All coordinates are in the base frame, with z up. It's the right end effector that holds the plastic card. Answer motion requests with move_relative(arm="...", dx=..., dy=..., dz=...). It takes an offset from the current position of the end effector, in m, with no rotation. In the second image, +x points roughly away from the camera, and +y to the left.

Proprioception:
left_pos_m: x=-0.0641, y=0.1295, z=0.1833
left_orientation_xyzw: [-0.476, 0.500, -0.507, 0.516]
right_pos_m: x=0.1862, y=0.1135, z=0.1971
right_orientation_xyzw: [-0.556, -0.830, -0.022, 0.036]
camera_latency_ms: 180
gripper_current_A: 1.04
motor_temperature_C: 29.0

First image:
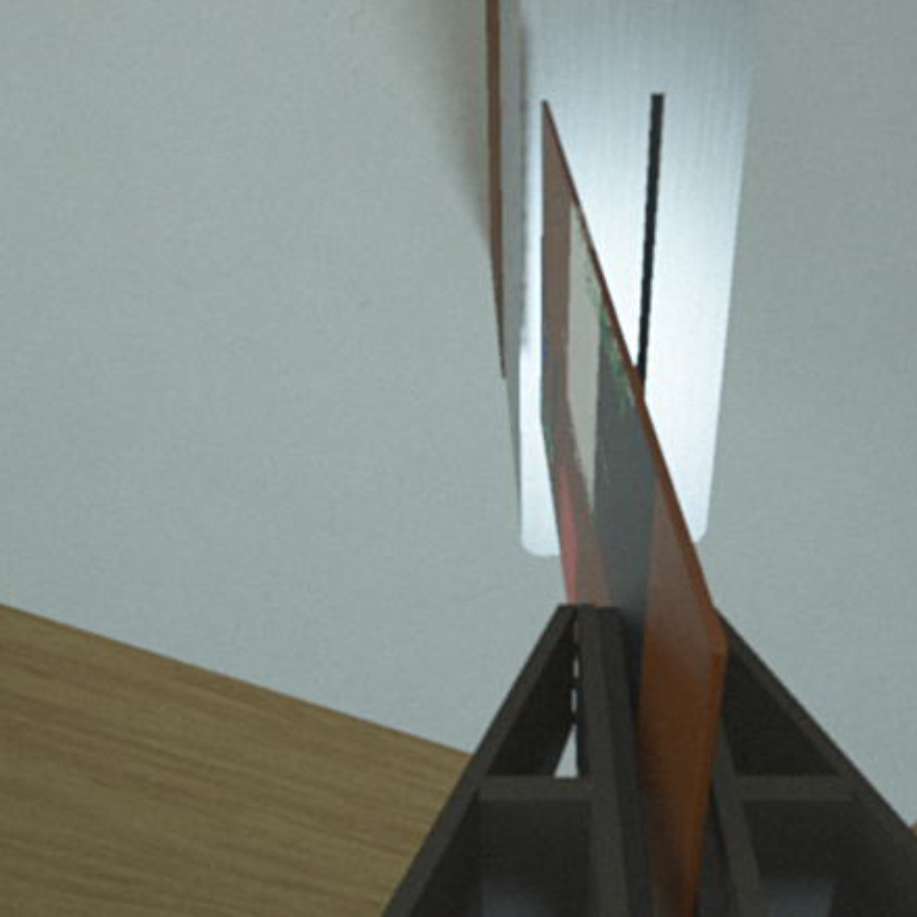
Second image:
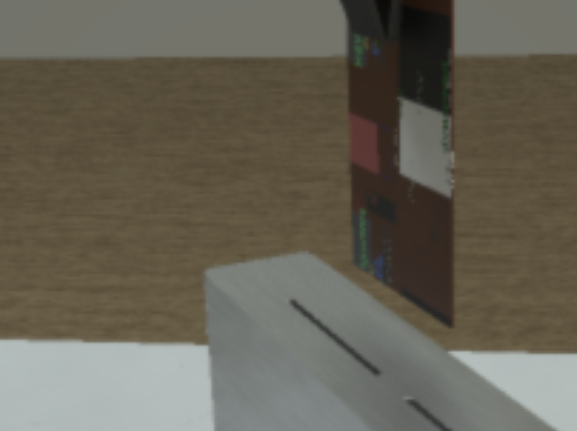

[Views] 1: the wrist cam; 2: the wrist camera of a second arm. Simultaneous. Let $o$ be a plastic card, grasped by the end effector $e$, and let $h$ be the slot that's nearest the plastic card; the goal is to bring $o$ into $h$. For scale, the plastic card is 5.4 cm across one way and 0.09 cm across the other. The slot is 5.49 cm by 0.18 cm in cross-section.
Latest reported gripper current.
1.04 A
